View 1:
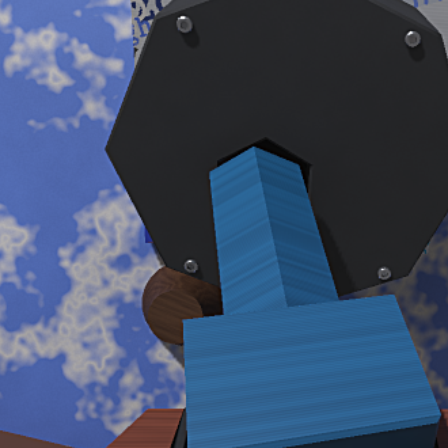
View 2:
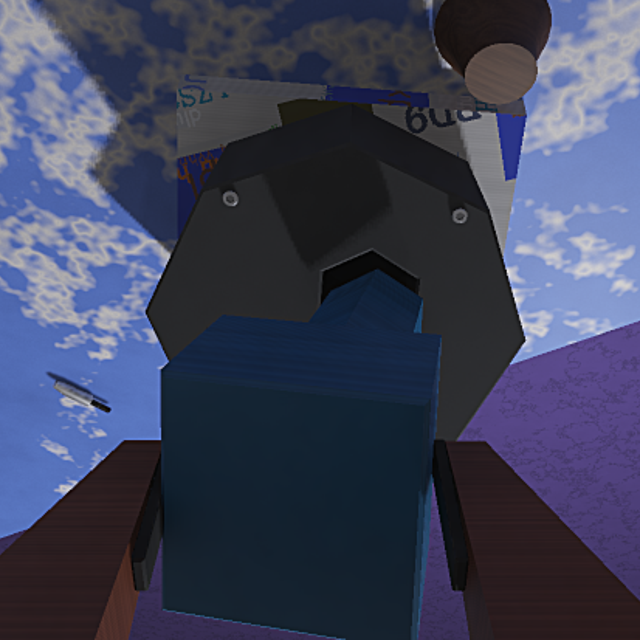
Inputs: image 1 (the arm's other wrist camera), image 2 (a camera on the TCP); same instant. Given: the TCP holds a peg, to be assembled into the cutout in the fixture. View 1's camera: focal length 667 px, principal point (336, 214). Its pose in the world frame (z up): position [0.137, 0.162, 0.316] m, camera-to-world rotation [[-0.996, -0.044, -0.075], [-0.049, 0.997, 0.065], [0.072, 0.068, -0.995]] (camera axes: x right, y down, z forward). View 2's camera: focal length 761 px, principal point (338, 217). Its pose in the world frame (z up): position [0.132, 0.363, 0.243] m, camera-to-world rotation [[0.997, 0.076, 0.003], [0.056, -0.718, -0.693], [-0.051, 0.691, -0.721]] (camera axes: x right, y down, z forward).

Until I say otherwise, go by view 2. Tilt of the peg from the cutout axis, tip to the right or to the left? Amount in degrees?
right, 8.6 deg
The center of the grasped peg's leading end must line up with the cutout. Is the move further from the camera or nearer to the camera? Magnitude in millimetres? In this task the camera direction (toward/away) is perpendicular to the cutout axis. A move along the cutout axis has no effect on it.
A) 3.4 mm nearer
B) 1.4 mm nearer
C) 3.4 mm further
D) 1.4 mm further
A
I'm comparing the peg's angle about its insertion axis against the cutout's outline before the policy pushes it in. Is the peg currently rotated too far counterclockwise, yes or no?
Yes.
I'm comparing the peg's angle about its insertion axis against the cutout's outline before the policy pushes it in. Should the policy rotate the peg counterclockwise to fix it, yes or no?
No.
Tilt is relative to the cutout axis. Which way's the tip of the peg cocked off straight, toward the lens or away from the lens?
Away
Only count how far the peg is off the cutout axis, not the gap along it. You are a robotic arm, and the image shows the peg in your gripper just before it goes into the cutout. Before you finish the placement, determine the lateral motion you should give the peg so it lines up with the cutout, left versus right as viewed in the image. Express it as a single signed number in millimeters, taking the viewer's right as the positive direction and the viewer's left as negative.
-2.6 mm
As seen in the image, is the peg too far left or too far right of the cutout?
Too far right
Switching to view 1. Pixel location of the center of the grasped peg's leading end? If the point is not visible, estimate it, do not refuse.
(255, 187)
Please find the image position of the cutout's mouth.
(264, 188)
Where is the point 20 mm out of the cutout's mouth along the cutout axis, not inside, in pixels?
(261, 212)
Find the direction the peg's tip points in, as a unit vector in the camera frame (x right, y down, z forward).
[-0.20, -0.60, 0.77]
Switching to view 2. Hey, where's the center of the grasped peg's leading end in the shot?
(376, 319)
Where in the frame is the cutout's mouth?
(367, 300)
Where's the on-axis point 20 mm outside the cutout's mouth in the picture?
(368, 330)
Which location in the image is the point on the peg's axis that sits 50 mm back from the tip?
(349, 376)
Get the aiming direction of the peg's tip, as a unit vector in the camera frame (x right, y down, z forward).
[0.18, -0.17, 0.97]
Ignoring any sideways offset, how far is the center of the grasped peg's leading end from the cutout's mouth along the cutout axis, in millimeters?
6.7 mm
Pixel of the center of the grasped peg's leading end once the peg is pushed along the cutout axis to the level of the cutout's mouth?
(375, 309)
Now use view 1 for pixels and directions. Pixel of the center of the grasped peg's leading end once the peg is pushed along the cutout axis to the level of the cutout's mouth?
(256, 179)
